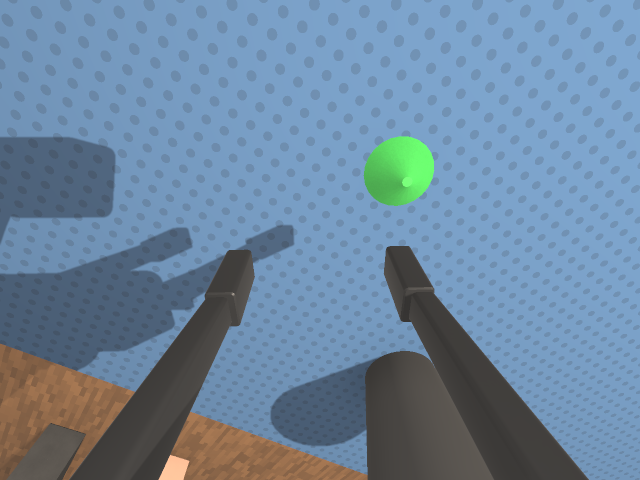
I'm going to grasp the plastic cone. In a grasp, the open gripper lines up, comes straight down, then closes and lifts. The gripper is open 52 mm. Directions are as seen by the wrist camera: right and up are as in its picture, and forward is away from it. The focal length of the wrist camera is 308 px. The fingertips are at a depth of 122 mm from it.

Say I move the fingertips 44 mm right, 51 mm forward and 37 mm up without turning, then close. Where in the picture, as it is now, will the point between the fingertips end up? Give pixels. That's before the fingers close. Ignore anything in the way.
[396, 189]

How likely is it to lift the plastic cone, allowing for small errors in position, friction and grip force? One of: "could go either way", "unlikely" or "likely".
unlikely

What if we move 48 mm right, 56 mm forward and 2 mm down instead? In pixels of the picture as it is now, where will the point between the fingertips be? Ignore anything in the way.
[402, 258]

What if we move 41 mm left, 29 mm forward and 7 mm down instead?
[234, 272]

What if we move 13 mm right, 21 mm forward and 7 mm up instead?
[348, 244]
